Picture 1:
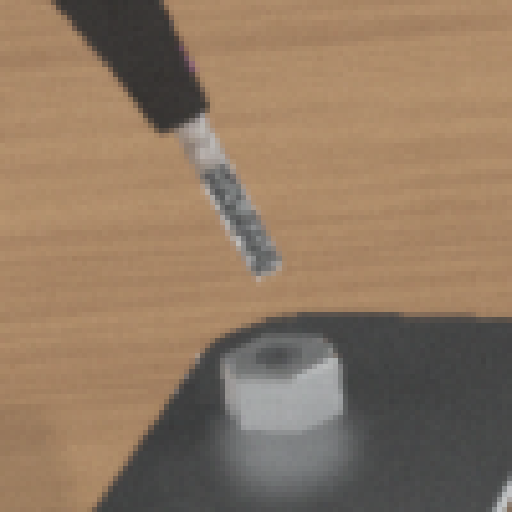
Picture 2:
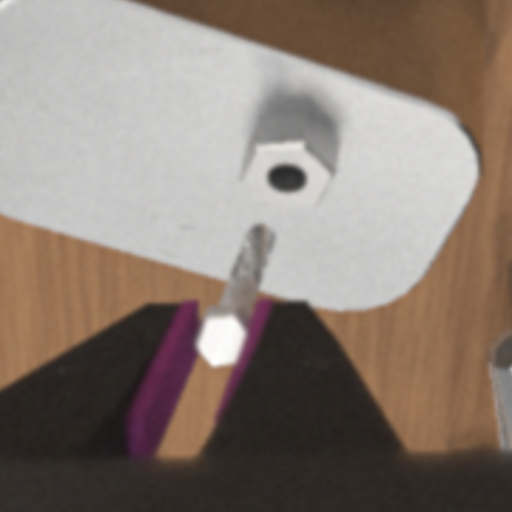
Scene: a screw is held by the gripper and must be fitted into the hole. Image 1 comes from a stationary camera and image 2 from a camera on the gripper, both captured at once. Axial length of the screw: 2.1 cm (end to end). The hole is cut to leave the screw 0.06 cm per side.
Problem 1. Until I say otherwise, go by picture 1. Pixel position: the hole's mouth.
[279, 355]
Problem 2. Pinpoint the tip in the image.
[267, 268]
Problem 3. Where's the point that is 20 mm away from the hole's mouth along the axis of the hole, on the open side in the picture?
[258, 140]
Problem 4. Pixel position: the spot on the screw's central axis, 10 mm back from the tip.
[215, 172]
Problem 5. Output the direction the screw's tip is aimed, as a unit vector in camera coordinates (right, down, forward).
[0.38, 0.80, 0.47]
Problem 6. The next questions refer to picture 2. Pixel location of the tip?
[261, 236]
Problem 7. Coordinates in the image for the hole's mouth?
[287, 178]
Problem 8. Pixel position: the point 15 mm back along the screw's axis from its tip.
[234, 309]
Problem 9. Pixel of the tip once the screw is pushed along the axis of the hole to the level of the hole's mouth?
[272, 175]
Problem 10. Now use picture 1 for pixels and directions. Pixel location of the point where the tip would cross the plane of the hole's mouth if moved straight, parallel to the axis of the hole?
[277, 362]
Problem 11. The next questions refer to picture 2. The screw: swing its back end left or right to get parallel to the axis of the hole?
right
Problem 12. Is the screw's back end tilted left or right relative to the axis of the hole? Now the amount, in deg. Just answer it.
left, 4 deg
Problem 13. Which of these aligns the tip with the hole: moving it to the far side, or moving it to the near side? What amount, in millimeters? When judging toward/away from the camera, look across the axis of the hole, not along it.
0 mm
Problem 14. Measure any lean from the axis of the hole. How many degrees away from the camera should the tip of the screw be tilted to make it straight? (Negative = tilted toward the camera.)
-21°
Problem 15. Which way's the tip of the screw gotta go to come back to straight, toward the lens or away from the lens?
Toward
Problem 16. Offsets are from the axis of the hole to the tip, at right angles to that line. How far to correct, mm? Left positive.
-2 mm
